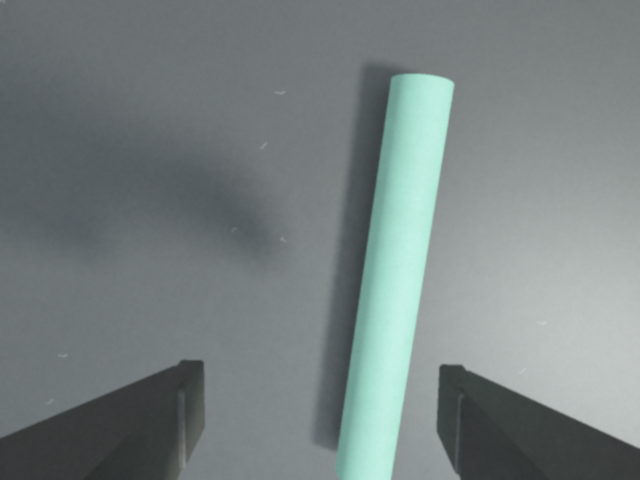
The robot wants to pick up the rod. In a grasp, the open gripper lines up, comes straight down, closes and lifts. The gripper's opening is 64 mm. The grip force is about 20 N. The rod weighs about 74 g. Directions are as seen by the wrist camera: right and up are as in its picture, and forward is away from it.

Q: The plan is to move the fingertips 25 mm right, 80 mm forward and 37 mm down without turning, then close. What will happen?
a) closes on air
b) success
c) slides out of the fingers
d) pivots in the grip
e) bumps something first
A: b

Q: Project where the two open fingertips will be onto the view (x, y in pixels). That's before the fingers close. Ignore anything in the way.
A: (304, 419) and (448, 422)

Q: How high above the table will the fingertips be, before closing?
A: 10 mm

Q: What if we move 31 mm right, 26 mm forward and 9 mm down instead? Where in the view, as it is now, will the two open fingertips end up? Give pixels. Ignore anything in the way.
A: (316, 396) and (511, 399)

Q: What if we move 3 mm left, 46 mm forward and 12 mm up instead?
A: (227, 320) and (399, 323)

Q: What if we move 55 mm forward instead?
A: (238, 349) and (402, 351)

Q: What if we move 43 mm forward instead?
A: (233, 356) and (408, 359)
